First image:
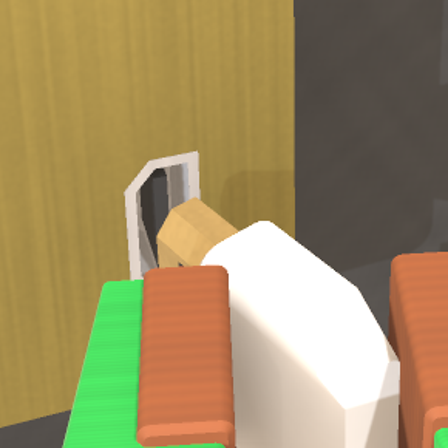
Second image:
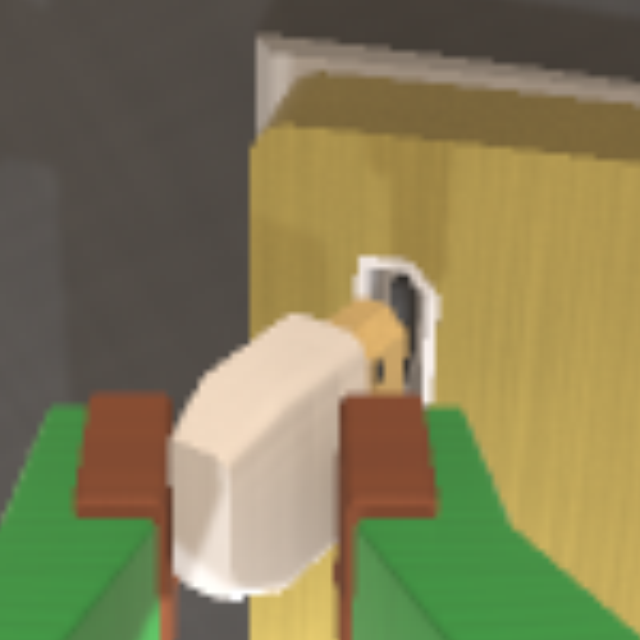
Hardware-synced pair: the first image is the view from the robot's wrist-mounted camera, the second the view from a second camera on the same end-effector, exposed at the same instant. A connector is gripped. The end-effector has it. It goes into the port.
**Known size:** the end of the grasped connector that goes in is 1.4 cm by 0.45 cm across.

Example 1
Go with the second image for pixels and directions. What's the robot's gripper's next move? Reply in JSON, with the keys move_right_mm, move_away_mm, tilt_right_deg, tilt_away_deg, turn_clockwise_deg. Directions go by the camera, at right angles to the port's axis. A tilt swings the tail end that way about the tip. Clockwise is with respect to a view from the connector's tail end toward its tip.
{"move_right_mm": 0.1, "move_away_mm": 0.1, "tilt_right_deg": 21, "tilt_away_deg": -8, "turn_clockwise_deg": 0}
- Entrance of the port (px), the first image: (164, 229)
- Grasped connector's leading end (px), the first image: (178, 267)
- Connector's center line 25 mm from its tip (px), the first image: (362, 430)
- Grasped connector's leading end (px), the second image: (383, 372)
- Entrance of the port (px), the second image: (394, 343)
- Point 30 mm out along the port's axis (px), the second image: (325, 534)
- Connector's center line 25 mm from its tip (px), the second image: (209, 513)
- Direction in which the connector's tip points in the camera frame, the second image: [0.58, -0.47, 0.67]
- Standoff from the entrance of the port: 5.4 mm
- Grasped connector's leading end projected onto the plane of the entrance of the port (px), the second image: (394, 342)
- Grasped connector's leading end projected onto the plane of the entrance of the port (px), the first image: (165, 230)
